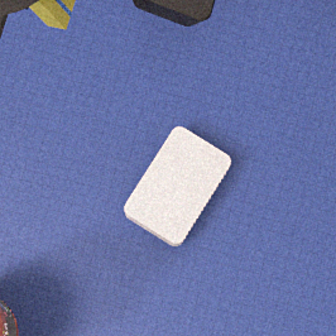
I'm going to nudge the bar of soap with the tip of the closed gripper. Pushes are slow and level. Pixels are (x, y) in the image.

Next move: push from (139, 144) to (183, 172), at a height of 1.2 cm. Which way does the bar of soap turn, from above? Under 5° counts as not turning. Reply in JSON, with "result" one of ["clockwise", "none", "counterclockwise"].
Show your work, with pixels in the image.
In the image, it goes mostly right.
The center of mass is at (177, 186).
The push's line passes above the center of mass.
Pushing right, above the center of mass, turns it clockwise.
Answer: {"result": "clockwise"}
